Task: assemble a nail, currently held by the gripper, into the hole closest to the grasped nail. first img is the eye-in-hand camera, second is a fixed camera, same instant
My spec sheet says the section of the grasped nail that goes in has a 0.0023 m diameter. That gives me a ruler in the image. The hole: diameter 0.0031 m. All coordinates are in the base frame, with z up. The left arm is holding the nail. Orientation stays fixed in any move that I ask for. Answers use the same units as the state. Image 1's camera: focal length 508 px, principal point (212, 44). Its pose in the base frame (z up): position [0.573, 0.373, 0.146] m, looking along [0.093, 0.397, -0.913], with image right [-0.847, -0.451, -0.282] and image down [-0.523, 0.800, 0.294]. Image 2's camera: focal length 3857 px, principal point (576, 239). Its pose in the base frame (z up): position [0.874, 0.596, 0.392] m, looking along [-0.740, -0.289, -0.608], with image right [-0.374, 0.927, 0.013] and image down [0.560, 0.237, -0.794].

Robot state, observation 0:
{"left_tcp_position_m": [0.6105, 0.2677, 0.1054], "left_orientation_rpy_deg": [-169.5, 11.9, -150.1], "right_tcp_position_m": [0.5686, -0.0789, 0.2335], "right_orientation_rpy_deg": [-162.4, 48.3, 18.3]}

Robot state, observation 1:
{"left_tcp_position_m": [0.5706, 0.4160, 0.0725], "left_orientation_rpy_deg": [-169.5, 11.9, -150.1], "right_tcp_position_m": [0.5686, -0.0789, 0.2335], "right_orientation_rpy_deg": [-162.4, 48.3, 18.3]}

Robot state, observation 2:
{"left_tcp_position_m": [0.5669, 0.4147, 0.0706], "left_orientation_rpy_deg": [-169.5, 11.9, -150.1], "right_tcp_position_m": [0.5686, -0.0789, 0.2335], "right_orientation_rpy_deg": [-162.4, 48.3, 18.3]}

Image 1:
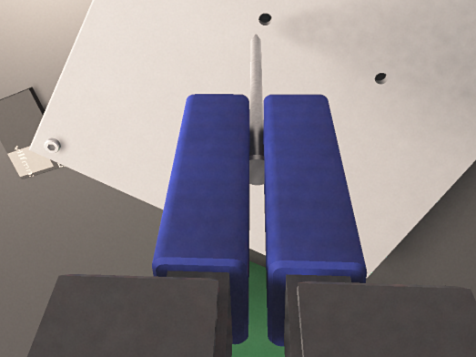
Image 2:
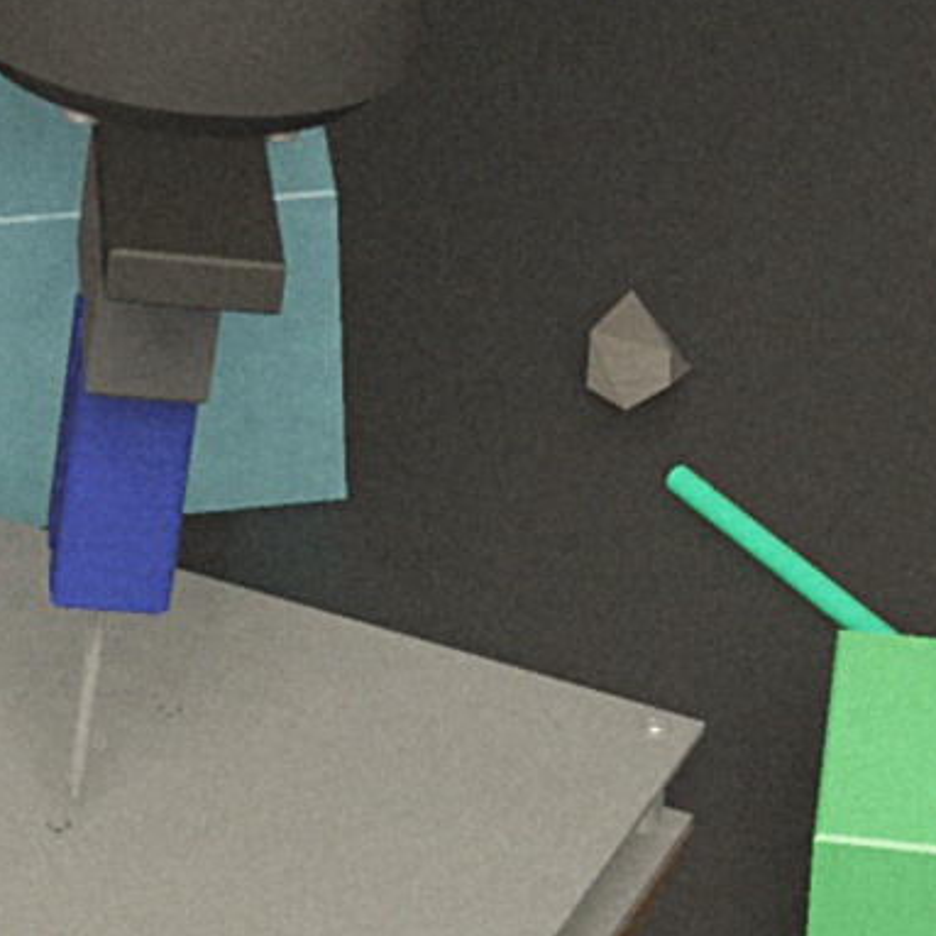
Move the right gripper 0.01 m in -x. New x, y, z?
[0.5586, -0.0789, 0.2335]
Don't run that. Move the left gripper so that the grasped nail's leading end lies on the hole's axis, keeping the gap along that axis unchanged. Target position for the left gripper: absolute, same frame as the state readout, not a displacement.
[0.5658, 0.4122, 0.0703]
